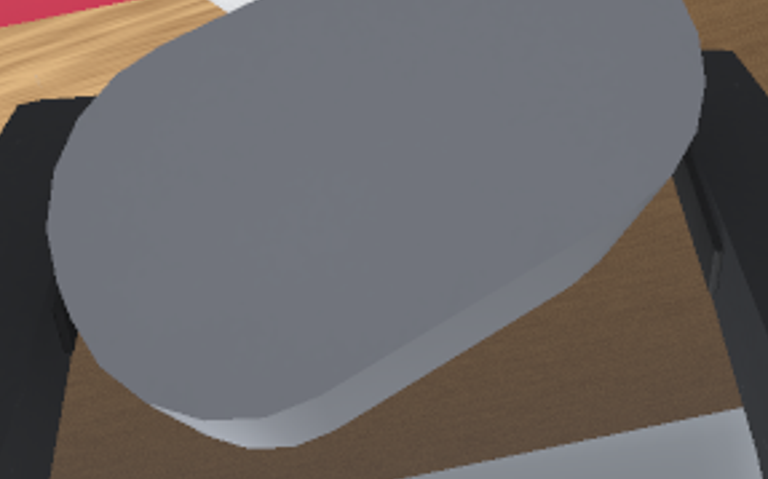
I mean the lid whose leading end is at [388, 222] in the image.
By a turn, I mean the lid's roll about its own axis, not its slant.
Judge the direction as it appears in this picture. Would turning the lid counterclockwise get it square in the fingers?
no
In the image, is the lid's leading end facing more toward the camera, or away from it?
away
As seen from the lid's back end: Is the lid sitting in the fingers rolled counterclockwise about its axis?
yes
